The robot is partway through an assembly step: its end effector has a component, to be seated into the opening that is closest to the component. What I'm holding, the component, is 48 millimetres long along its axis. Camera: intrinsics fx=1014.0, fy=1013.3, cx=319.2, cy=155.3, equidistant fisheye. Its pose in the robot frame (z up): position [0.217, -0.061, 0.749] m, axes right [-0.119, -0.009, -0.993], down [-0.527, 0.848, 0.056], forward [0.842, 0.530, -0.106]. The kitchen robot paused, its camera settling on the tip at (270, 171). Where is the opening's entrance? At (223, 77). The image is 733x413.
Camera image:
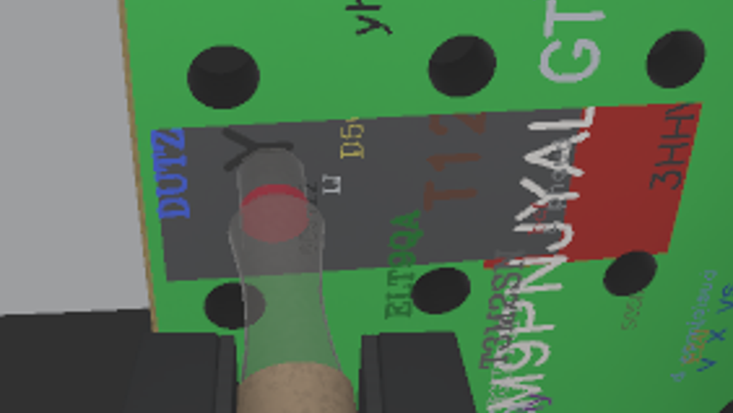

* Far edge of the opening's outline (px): (227, 109)
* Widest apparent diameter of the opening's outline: 73 px
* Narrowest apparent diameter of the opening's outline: 64 px
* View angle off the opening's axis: 27 degrees
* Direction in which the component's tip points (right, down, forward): [-0.10, -0.66, 0.75]
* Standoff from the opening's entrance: 8 mm
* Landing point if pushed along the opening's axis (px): (264, 129)
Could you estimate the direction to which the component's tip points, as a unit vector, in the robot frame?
[0.99, -0.16, -0.02]
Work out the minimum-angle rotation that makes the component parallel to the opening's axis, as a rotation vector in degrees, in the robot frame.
[0, -1, 9]
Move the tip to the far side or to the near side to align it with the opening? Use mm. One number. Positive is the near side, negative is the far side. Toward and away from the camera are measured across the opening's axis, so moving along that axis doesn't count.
7
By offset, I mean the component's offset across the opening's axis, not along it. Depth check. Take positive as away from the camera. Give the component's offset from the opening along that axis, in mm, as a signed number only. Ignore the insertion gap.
+7
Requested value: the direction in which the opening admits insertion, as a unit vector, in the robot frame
[1.00, 0.00, 0.00]
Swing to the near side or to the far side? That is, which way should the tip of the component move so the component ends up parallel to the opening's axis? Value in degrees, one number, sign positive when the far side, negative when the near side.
9
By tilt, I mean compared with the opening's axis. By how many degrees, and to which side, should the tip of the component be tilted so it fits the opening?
2° to the left
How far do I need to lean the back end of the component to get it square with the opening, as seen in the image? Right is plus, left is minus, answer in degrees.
2°
